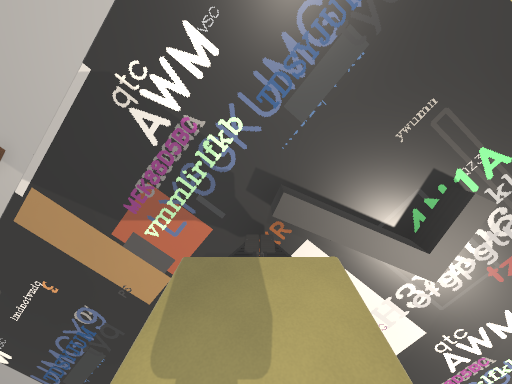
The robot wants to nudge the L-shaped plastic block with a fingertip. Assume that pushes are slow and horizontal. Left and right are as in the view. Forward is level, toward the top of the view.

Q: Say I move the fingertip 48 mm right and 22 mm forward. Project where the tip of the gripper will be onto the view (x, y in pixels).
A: (322, 214)

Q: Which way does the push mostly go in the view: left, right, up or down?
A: right

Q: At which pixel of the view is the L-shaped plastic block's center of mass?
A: (382, 230)

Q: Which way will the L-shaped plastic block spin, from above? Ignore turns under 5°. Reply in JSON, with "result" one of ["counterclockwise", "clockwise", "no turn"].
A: {"result": "clockwise"}
